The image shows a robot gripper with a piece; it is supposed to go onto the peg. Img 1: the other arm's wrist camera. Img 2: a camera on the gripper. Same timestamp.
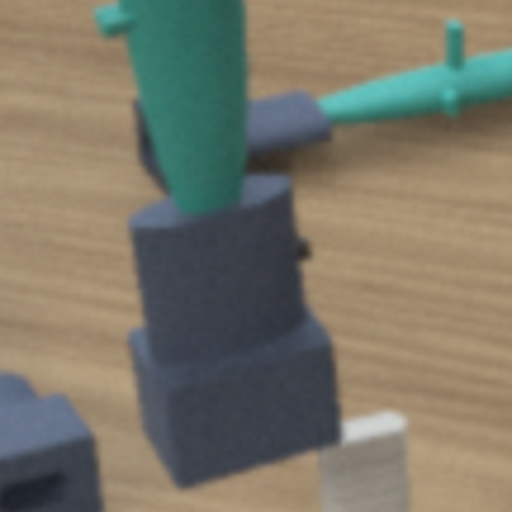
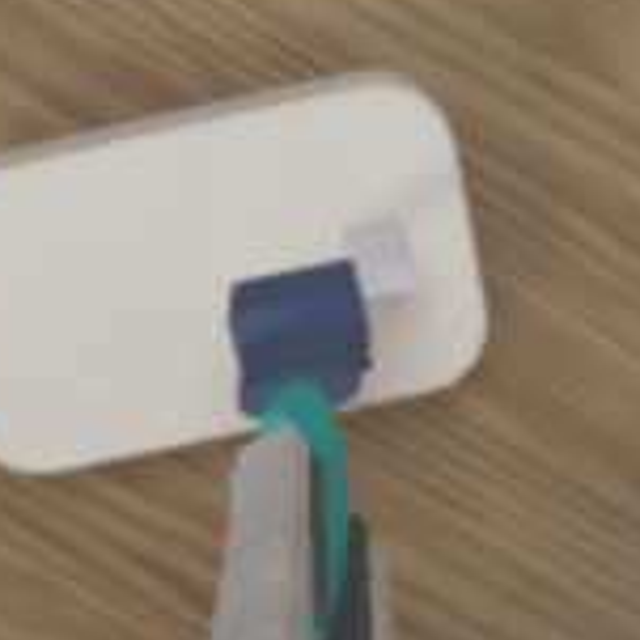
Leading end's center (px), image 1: (242, 437)
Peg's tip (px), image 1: (361, 428)
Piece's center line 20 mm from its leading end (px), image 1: (214, 231)
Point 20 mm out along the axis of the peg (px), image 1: (348, 213)
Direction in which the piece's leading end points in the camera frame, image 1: [0.14, 0.84, 0.53]
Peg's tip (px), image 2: (386, 281)
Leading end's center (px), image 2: (300, 308)
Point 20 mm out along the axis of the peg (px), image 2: (403, 339)
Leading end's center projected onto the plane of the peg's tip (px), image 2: (300, 302)
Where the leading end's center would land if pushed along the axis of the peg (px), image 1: (244, 457)

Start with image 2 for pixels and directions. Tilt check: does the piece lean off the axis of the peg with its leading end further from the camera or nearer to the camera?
Nearer

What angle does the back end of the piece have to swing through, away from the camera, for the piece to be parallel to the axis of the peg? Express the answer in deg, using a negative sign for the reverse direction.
-3.9

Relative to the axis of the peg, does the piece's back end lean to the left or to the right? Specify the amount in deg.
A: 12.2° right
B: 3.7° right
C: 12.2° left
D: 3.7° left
D

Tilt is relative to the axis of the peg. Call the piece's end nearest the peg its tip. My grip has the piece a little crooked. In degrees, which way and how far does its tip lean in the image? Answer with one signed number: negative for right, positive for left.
-3.7°

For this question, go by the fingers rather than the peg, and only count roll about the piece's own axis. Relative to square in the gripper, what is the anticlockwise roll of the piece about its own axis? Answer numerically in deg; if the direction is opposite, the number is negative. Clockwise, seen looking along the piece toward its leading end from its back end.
-18.0

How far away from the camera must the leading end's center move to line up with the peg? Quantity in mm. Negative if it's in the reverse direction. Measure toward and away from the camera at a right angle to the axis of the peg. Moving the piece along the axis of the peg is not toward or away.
-0.5

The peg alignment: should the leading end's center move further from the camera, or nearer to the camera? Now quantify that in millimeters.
Nearer, 0.5 mm

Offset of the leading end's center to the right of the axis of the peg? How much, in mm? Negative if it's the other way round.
-10.5

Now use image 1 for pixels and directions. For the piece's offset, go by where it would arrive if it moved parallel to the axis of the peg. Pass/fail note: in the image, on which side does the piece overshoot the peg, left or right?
Left

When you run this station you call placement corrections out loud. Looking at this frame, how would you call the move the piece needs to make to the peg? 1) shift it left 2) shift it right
2

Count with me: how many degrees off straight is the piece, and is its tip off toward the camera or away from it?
4.8 degrees, away from the camera.
